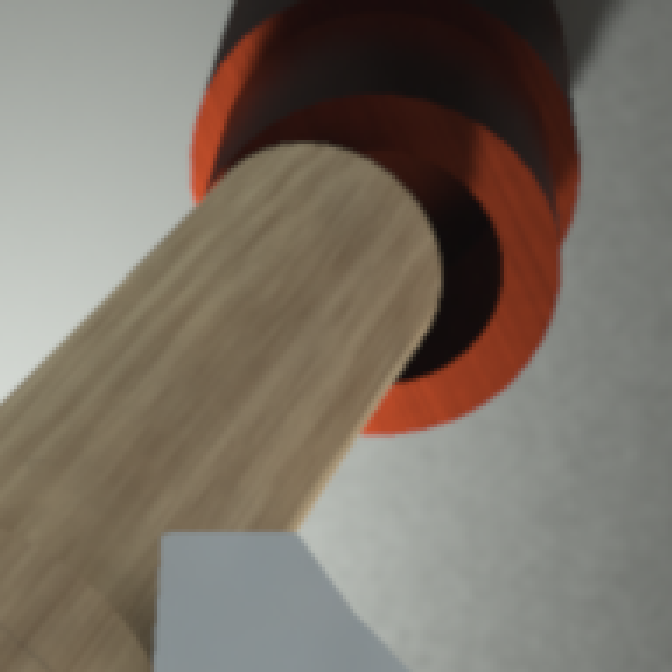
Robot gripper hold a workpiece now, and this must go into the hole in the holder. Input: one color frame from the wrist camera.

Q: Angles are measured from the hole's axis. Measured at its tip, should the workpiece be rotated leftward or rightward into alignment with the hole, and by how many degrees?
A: Leftward, 13°
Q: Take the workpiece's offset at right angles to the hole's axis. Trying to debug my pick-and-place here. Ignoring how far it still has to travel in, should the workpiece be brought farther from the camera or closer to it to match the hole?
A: Farther
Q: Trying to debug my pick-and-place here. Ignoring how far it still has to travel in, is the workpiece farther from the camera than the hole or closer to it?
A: Closer
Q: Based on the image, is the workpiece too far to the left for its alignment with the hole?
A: Yes
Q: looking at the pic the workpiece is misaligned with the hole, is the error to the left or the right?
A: to the left
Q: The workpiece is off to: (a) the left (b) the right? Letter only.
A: a
